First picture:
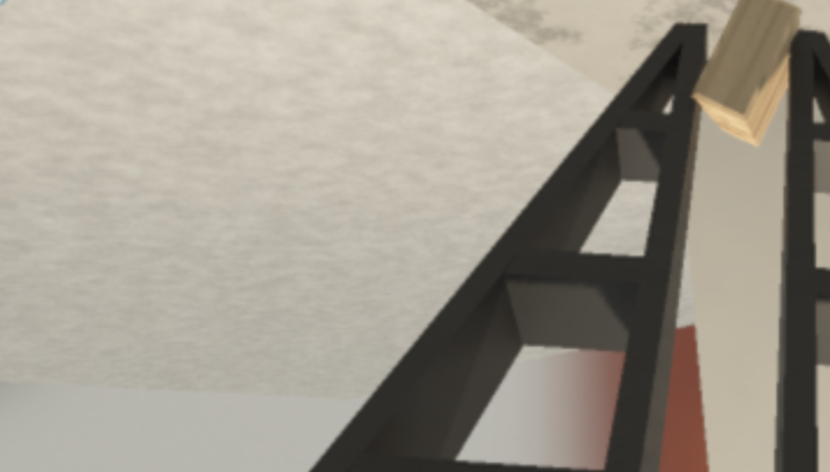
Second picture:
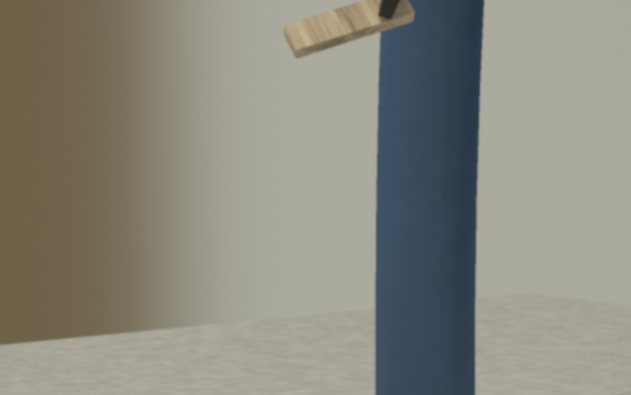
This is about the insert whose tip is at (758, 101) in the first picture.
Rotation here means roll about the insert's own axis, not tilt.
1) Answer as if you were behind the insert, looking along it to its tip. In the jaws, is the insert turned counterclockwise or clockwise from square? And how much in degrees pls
22 deg clockwise
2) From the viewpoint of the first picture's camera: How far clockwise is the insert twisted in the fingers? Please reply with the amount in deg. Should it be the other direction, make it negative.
22
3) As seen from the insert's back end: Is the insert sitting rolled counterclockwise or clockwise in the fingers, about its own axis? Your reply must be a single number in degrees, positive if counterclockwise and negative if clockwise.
-22
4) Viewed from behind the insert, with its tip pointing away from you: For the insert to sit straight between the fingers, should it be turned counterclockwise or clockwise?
counterclockwise
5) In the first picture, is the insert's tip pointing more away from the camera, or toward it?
away
